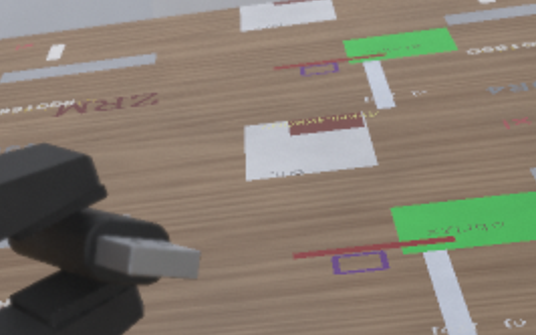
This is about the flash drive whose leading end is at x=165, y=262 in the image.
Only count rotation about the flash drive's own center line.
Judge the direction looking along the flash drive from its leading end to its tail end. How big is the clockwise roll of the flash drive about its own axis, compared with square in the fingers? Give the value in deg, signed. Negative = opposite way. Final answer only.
30
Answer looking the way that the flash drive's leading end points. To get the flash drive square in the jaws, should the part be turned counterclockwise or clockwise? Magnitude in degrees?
Clockwise, 30°
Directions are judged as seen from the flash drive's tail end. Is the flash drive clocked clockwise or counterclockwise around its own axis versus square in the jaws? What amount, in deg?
Counterclockwise, 30°
